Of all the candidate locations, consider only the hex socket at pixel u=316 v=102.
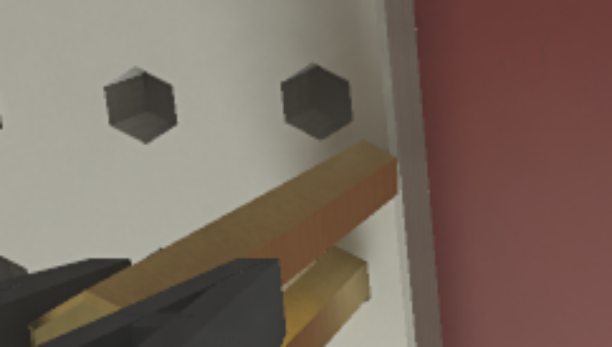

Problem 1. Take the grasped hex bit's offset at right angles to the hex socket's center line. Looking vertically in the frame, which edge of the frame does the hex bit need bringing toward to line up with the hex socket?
The top edge
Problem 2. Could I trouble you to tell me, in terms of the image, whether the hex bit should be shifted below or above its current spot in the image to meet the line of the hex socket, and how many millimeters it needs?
Above, 9.8 mm
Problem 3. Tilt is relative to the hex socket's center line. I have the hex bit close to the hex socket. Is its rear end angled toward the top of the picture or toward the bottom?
Top
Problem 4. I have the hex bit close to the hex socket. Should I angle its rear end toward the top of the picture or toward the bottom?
Bottom
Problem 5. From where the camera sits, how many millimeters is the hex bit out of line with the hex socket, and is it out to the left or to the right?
6.0 mm, to the right
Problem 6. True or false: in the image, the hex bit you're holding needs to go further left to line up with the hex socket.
True
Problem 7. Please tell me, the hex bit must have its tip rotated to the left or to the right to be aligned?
To the right.
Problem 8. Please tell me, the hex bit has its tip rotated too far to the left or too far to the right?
Too far to the left.
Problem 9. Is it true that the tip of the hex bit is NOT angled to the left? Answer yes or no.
no
